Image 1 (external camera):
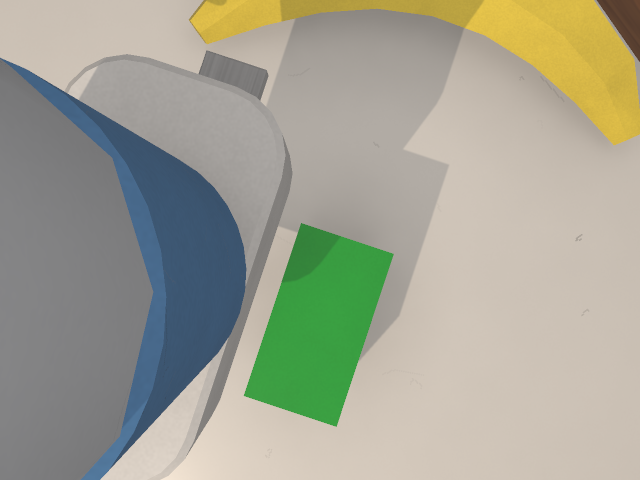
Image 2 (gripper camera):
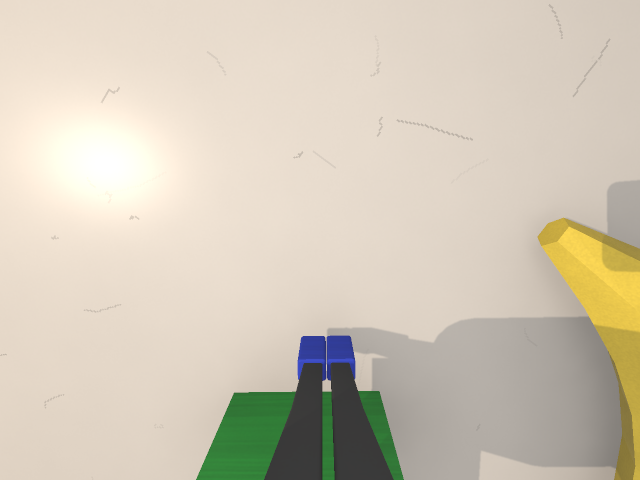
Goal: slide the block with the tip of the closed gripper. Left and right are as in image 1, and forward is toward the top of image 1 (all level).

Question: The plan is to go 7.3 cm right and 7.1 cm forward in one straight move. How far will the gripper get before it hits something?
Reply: All the way
